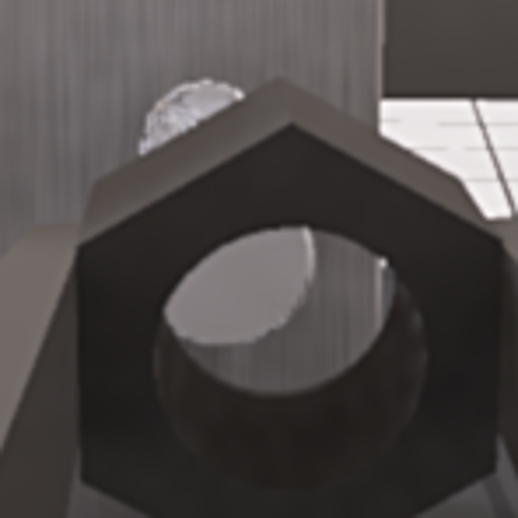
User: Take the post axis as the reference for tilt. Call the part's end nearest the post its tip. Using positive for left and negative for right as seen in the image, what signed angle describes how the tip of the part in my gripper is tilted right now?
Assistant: -3°

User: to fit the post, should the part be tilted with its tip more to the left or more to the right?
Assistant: left

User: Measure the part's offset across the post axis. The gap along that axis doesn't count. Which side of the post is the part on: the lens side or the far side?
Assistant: the lens side

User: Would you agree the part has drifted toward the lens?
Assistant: Yes

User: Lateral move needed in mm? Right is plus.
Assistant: -3.7 mm

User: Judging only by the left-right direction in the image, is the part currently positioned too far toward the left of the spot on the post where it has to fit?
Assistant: No

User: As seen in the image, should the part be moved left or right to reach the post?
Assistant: Left

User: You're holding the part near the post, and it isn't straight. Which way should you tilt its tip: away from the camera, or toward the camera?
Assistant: away

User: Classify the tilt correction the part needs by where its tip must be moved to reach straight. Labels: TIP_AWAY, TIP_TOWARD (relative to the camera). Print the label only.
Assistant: TIP_AWAY
